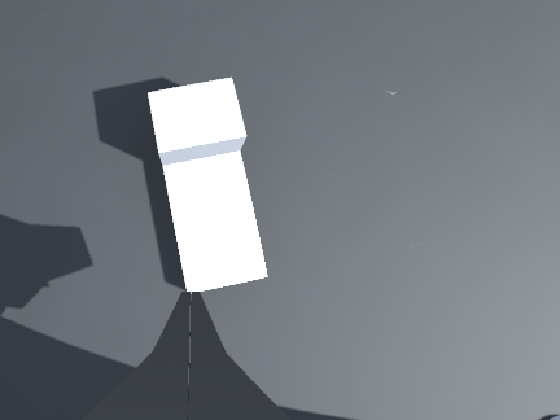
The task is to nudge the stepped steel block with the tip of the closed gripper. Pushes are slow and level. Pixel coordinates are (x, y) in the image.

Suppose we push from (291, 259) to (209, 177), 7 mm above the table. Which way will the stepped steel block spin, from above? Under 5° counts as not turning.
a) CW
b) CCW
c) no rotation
a
